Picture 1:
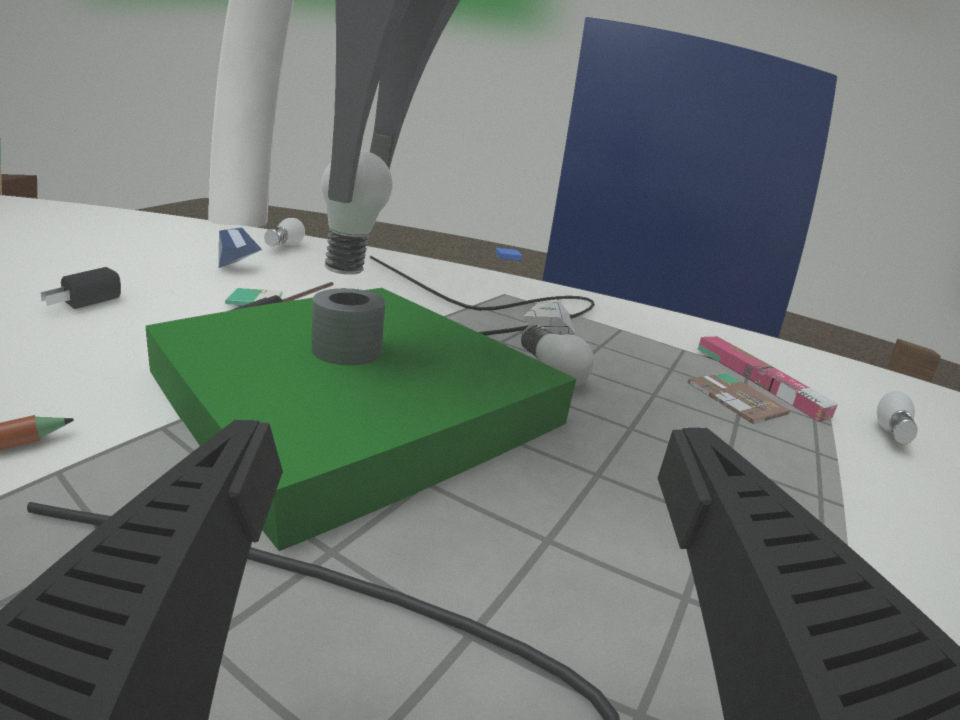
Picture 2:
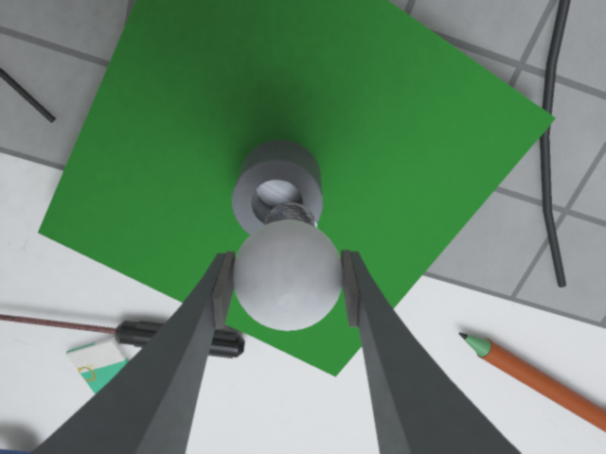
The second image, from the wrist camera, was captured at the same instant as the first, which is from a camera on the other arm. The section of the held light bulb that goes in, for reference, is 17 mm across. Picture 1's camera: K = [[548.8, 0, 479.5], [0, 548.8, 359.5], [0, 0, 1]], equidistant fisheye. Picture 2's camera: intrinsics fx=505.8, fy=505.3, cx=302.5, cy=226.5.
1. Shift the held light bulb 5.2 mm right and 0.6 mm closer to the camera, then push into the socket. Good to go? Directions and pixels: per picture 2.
Not yet. That move goes the wrong way. Tilt the held light bulb's back end 5 degrees farther from the camera, pivoting on its leading end. Move the held light bulb 5.2 mm left and 0.6 mm closer to the camera. Then slide it straight in.
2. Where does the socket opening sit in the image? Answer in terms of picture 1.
(349, 298)
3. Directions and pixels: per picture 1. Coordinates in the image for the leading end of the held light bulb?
(343, 268)
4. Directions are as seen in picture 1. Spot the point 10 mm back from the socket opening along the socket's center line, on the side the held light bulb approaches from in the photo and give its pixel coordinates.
(350, 276)
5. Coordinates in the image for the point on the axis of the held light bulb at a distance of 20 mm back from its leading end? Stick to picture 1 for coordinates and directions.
(350, 221)
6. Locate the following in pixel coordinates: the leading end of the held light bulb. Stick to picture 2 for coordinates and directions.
(290, 225)
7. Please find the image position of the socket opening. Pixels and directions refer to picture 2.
(277, 204)
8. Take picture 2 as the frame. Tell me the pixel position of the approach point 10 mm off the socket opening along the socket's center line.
(275, 216)
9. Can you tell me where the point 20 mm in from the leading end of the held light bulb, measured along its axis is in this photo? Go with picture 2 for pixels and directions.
(289, 251)
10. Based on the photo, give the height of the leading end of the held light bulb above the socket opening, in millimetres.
14.3
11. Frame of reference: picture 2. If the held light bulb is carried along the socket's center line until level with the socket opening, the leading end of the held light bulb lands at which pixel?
(291, 207)
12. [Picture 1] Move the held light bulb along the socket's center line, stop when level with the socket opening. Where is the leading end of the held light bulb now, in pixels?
(341, 301)
